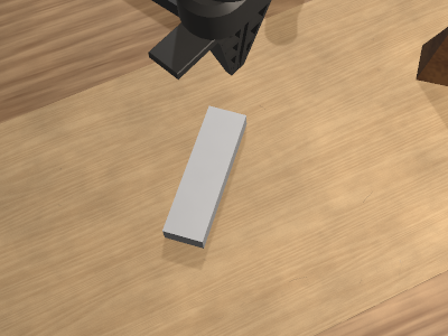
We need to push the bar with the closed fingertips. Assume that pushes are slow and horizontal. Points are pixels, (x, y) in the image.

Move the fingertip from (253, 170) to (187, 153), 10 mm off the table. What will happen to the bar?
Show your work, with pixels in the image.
In the image, it goes mostly left.
The center of mass is at (206, 175).
The push's line passes above the center of mass.
Pushing left, above the center of mass, turns it counterclockwise.
Answer: It slides, and turns counterclockwise by about 35° (seen from above).
